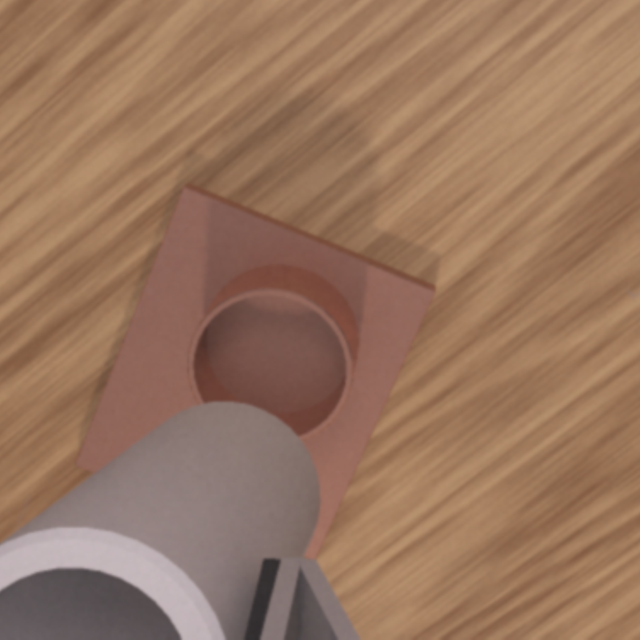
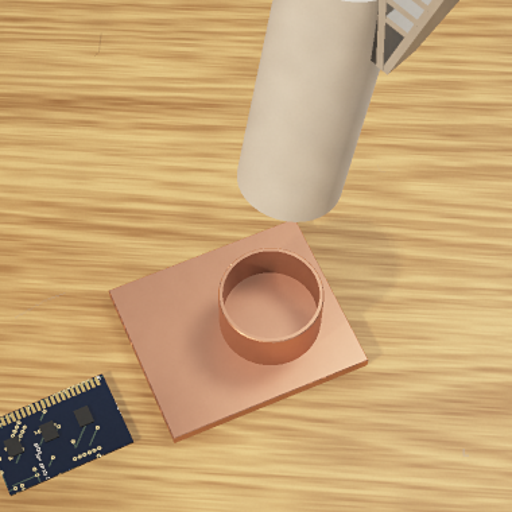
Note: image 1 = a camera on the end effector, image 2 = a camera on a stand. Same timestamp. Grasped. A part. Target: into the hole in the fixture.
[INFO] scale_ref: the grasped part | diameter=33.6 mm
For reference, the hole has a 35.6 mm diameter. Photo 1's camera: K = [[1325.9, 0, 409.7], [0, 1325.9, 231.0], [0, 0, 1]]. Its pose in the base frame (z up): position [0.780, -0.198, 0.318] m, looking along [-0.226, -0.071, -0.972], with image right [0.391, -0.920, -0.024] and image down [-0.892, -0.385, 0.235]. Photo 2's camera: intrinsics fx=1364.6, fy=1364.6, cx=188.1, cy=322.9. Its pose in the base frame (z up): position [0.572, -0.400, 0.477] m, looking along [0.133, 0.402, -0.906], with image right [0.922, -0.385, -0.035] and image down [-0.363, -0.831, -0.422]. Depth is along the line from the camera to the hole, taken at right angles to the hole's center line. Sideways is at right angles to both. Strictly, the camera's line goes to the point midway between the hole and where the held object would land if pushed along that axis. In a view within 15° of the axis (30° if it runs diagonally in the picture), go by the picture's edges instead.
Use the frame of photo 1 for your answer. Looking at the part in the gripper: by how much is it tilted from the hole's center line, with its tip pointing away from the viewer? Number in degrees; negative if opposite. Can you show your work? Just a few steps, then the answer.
If it were straight, the part would be seen about 27° from end-on
It's seen about 16° from end-on
Its back end leans 27 - 16 = 11° toward the viewer, so its tip points away from the viewer
Answer: 11

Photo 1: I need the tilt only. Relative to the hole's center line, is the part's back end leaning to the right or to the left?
Left

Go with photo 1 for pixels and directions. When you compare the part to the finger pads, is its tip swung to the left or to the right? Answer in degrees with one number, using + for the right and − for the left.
2

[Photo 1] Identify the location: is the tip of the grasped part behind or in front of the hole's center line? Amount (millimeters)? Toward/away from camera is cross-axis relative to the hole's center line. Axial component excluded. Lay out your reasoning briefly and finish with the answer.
Photo 1: tip at [224, 497], hole at [269, 369]
Photo 2: tip at [289, 180], hole at [271, 293]
Let g be the gap along the axis, d the offset away from photo 1's camera, and s the offset to the right in photo 1
s ≈ 0.5 mm
In photo 1 it looks 23.5 mm out along the axis: 0.36 g + 0.93 d = 23.5
In photo 2 it looks 36.0 mm out along the axis: 0.44 g - 0.43 d - 0.79 s = 36.0
Solving: g = 77.9 mm, d = -4.9 mm
Answer: 4.9 mm in front
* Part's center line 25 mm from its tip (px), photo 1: [195, 533]
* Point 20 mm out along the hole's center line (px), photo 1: [258, 400]
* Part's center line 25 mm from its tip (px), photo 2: [303, 126]
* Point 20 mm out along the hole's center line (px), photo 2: [272, 268]
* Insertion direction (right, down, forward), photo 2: [0.04, 0.42, 0.91]
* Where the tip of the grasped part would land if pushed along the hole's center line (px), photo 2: [282, 290]
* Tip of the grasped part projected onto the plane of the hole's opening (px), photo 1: [278, 352]
